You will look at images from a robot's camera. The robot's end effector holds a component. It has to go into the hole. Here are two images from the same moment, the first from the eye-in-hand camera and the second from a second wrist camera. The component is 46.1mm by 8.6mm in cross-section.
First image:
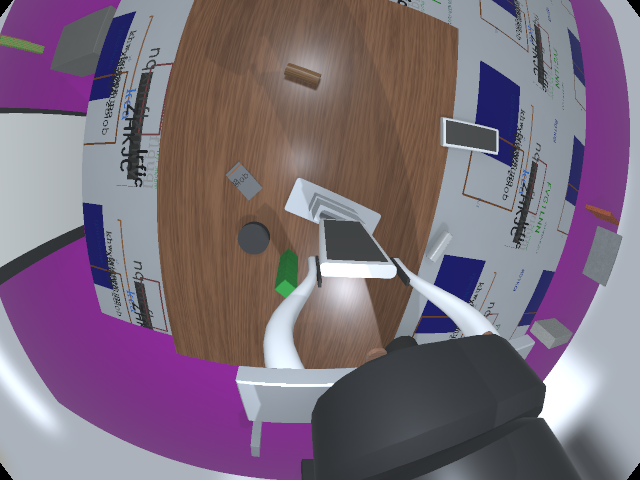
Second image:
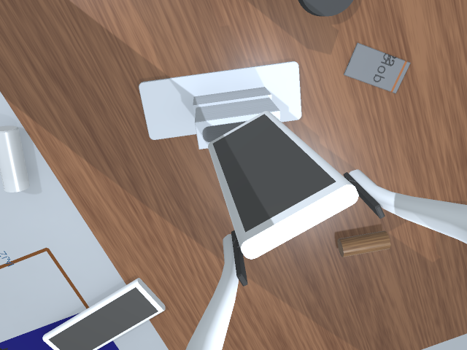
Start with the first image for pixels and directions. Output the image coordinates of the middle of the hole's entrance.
(340, 222)
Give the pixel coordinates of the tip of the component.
(340, 223)
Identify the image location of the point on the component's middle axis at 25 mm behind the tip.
(343, 229)
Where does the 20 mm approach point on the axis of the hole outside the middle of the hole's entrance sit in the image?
(343, 227)
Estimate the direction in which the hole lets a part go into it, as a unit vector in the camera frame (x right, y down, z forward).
[-0.08, -0.32, 0.94]
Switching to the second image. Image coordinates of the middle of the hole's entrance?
(239, 130)
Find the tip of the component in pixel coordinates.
(240, 132)
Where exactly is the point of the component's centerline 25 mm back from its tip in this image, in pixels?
(247, 143)
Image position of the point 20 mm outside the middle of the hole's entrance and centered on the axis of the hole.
(241, 139)
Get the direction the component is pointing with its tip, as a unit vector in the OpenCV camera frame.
[-0.15, -0.36, 0.92]
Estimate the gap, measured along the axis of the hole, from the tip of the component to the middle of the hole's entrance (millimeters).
4.9
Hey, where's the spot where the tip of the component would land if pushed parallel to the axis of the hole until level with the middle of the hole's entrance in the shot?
(239, 130)
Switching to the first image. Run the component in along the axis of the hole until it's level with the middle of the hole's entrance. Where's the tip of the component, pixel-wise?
(340, 222)
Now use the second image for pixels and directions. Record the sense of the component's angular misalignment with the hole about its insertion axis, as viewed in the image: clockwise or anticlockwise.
anticlockwise
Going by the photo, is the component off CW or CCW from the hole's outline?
It's off 21° CCW.
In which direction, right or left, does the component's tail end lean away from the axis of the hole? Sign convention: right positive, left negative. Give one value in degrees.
5
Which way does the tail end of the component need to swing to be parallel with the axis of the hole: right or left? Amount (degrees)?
5° left
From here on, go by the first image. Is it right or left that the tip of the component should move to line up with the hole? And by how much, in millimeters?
0.3 mm right
